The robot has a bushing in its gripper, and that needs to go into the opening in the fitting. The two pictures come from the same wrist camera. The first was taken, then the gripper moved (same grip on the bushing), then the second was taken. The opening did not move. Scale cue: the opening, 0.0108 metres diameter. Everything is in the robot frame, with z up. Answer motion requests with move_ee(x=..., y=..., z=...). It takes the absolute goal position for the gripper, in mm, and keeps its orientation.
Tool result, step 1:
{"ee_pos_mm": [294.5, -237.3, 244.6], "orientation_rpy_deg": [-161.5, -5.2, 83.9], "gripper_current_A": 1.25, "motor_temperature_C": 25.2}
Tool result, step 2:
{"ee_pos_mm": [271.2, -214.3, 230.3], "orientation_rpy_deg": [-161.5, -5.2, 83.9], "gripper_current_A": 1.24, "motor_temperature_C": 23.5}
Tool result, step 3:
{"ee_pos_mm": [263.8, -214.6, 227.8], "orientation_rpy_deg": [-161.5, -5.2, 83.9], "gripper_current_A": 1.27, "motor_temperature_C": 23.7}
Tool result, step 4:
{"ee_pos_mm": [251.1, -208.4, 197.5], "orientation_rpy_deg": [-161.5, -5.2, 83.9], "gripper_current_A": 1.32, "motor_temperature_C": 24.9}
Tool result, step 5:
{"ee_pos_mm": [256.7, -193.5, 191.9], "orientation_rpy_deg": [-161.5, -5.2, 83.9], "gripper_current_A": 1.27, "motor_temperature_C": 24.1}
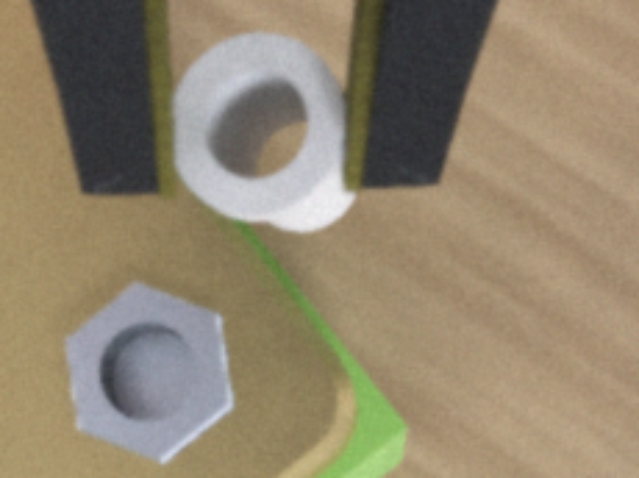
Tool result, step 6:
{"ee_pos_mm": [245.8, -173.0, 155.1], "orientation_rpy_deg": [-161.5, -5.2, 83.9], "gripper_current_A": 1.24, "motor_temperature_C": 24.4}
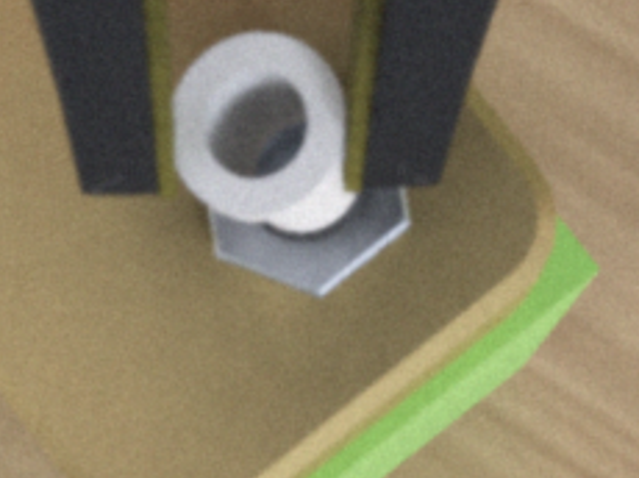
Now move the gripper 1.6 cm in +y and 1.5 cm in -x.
move_ee(x=230.8, y=-157.0, z=155.1)

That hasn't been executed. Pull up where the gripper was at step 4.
[251.1, -208.4, 197.5]

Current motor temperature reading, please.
24.4 C

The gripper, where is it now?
[245.8, -173.0, 155.1]
